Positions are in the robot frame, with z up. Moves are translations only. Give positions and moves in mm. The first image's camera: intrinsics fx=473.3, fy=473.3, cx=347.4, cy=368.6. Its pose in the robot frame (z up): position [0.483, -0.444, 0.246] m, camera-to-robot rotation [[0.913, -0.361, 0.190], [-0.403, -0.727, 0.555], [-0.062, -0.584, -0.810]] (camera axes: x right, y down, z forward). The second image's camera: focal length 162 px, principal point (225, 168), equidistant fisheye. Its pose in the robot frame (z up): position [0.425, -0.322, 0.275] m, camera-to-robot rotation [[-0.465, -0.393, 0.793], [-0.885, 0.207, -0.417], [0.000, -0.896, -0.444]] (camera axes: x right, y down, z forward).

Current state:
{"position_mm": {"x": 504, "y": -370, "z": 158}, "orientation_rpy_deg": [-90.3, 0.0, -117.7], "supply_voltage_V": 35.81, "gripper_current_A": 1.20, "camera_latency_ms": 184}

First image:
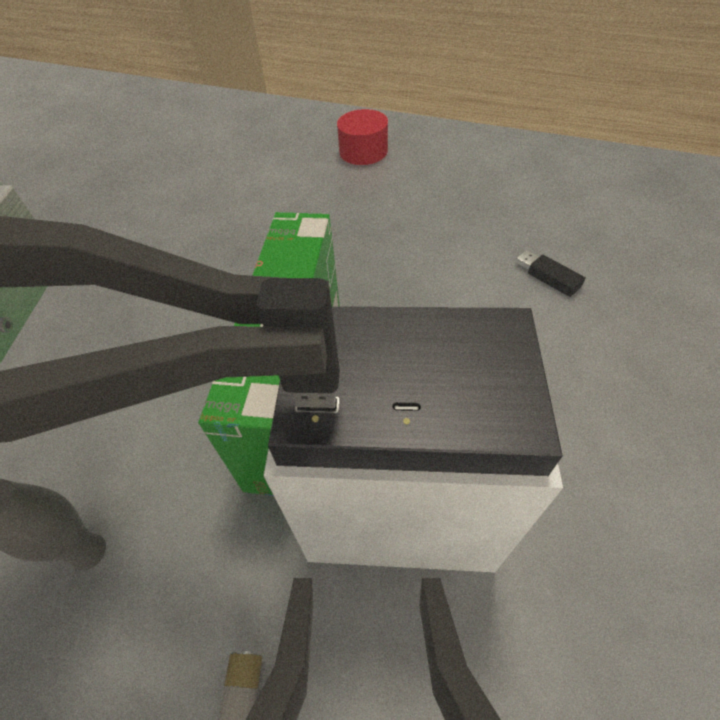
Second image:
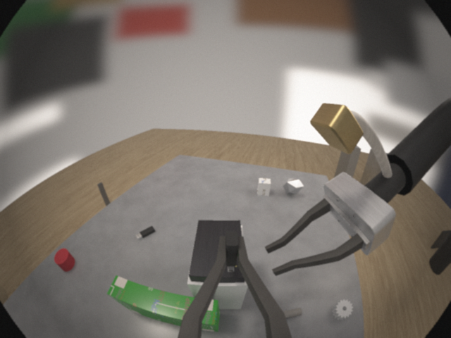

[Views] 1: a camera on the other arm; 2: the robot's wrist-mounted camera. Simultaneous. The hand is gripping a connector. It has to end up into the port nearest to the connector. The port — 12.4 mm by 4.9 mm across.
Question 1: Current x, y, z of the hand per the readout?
{"x": 504, "y": -370, "z": 158}

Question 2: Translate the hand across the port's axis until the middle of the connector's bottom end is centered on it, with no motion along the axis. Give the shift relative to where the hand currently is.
{"x": 0, "y": 0, "z": 0}

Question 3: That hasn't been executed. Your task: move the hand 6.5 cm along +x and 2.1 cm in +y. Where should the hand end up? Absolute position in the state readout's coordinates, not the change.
{"x": 569, "y": -349, "z": 158}
